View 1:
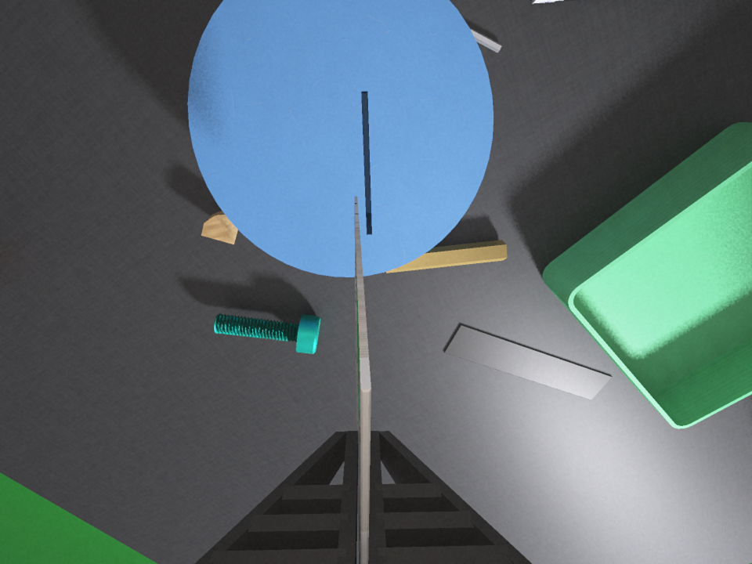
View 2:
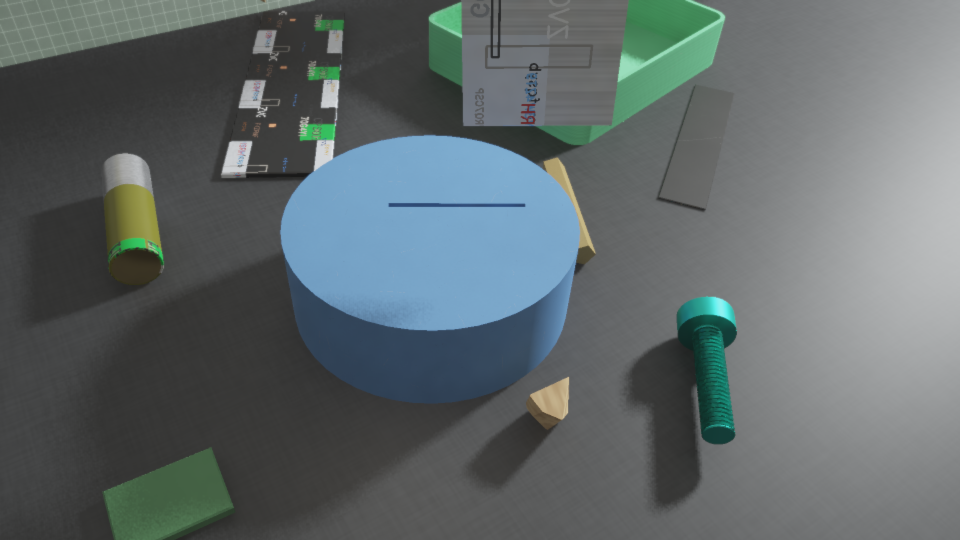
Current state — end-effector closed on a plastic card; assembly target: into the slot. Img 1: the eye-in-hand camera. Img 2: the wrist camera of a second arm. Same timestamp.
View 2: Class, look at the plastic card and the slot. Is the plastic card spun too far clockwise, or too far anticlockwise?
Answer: clockwise
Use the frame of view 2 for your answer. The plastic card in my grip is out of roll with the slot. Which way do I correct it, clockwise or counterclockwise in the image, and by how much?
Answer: Counterclockwise, by 3°.
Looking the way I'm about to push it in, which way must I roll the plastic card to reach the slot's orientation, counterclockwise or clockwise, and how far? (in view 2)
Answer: Counterclockwise, 3°.
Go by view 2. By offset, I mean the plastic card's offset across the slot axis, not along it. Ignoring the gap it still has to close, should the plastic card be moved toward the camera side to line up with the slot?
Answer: No
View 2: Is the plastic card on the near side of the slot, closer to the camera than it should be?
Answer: Yes
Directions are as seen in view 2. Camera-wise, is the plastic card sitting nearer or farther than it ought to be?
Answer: nearer
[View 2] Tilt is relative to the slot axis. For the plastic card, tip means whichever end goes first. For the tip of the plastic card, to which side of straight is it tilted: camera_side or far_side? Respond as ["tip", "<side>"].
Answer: ["tip", "camera_side"]
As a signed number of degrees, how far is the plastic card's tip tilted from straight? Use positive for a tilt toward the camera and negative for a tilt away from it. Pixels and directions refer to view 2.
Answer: +2°
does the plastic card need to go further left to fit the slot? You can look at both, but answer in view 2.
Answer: yes
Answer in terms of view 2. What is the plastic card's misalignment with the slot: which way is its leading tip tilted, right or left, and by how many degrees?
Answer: Right, 3 degrees
